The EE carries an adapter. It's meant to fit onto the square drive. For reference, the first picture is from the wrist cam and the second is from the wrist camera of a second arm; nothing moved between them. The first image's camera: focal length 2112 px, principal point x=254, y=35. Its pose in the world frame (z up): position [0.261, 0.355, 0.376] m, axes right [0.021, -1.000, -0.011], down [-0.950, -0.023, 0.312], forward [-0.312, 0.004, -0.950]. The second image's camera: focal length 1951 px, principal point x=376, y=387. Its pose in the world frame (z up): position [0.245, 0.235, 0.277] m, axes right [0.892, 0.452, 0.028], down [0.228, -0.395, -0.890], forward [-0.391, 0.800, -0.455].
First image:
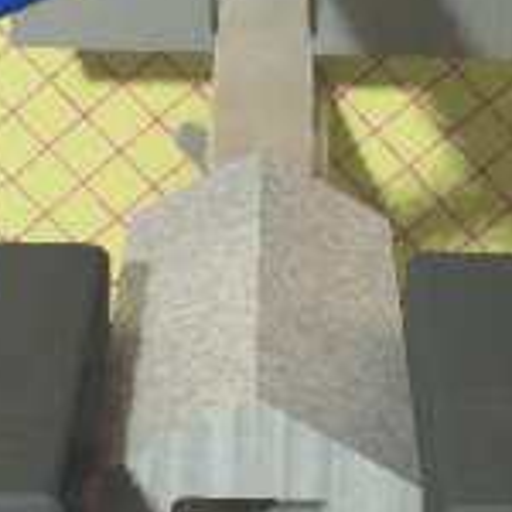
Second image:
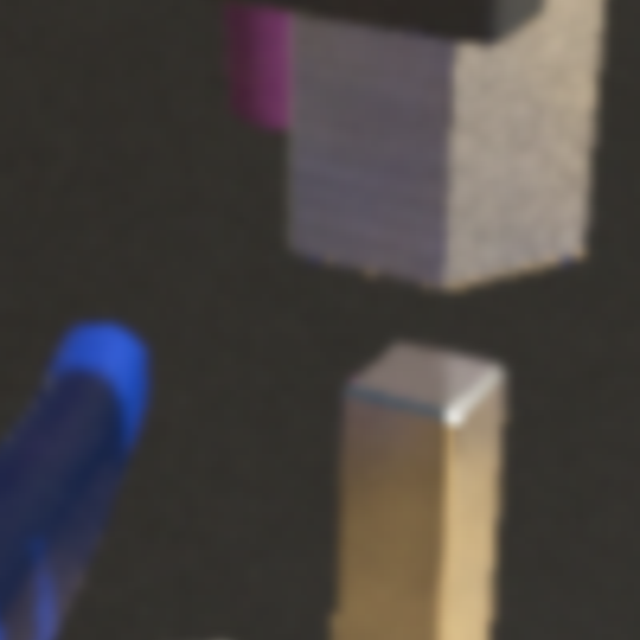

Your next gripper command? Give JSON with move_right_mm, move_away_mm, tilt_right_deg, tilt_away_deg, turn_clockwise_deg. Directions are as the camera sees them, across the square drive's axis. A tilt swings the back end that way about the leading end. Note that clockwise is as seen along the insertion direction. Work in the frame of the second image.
{"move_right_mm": 0.0, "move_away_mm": 0.0, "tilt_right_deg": 0, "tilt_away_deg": 0, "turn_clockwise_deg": 0}
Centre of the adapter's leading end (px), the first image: x=258, y=282
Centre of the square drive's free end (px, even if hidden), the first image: x=259, y=221
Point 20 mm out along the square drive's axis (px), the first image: x=257, y=325
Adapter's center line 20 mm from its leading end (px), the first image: x=255, y=402
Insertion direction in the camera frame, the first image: [0.01, -0.31, 0.95]
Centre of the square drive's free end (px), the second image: x=424, y=375
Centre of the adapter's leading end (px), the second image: x=431, y=224
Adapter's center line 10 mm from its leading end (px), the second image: x=436, y=91
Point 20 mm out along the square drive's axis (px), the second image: x=435, y=122
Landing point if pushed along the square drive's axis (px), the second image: x=424, y=375
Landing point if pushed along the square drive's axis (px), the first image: x=259, y=221
